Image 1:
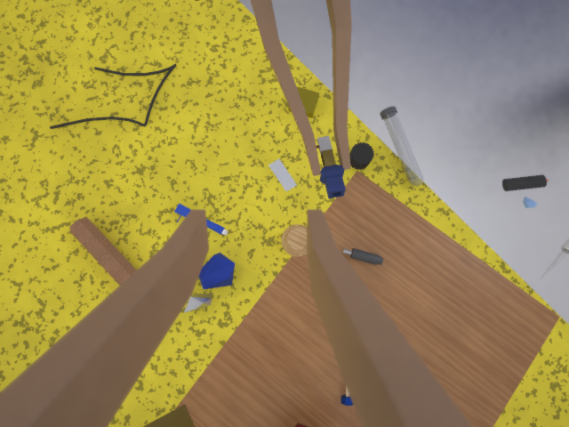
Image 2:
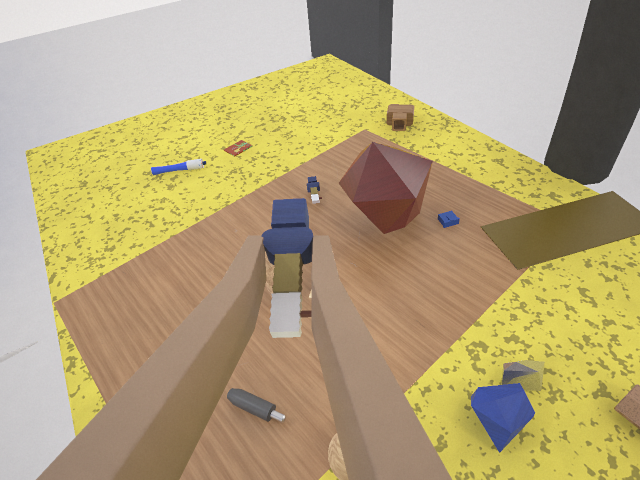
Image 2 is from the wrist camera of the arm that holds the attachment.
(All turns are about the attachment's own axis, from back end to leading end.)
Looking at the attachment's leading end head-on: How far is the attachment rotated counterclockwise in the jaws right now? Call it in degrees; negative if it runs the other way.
-5
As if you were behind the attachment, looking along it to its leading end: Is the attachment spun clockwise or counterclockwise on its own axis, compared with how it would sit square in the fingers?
Counterclockwise
